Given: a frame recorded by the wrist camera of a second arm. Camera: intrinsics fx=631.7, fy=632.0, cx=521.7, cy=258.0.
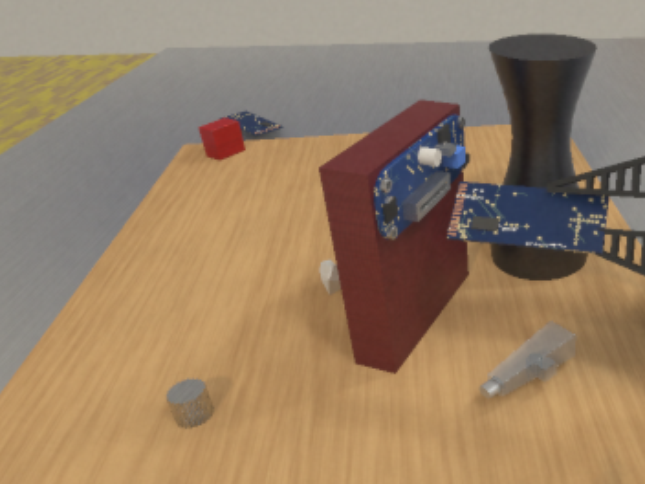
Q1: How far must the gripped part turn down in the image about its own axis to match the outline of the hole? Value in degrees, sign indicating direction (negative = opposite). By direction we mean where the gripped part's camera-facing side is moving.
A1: -34.4

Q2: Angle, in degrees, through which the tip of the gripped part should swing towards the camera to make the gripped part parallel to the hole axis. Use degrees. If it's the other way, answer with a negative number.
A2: -5.8

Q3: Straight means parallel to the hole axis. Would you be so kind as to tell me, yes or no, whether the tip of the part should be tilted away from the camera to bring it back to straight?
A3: Yes

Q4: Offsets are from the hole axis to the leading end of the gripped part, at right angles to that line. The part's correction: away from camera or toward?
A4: Away from the camera.

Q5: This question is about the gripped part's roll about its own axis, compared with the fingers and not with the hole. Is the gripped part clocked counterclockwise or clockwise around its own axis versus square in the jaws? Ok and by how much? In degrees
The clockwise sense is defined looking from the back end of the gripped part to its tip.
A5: clockwise, 28.3 degrees

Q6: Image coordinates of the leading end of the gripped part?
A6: (453, 209)

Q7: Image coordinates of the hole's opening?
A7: (434, 196)

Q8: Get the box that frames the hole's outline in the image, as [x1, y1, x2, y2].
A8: [420, 181, 447, 212]

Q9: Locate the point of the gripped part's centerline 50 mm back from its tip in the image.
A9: (567, 219)

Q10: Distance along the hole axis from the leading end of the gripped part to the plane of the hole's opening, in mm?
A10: 15.6 mm

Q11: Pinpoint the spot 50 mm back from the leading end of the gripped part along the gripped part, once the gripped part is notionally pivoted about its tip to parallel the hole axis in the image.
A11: (564, 227)

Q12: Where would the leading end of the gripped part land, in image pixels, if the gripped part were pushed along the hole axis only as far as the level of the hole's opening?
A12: (421, 204)
